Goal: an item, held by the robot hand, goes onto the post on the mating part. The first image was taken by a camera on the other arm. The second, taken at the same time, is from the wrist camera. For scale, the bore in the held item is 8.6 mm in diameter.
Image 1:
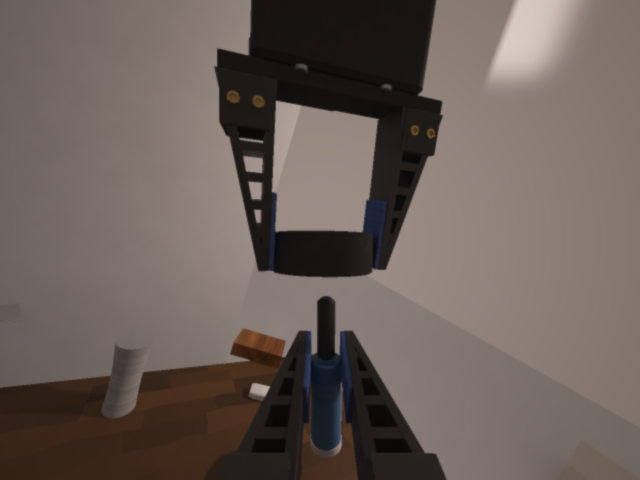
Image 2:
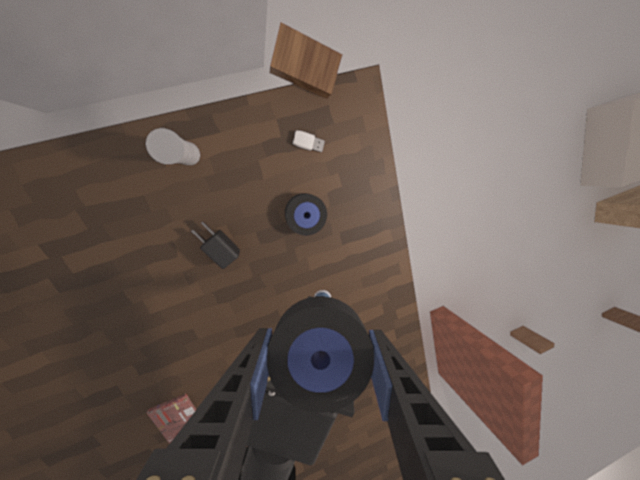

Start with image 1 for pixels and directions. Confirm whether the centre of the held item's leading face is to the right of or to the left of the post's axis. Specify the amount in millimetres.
Left, 2.0 mm

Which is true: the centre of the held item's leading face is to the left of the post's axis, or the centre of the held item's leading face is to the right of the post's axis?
Left

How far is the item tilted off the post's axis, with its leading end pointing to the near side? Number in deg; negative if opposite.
5

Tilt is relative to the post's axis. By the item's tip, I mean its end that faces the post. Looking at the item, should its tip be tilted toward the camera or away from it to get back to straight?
away

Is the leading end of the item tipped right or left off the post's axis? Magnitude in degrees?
Left, 1°

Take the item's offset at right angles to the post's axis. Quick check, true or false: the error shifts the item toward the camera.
False

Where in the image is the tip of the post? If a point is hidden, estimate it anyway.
(326, 297)

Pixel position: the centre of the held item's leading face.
(321, 271)

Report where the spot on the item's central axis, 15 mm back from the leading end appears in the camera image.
(322, 239)

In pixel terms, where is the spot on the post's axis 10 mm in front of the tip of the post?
(326, 275)

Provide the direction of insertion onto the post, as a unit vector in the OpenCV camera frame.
[0.00, 1.00, 0.06]

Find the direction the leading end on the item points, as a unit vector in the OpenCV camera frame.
[-0.02, 1.00, -0.03]

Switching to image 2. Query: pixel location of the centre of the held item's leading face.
(320, 341)

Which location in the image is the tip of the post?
(319, 344)

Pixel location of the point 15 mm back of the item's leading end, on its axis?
(320, 357)

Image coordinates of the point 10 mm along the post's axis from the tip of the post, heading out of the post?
(319, 355)

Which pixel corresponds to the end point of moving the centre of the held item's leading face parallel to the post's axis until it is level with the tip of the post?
(320, 330)

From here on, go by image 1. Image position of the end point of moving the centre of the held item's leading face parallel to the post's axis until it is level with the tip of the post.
(321, 292)
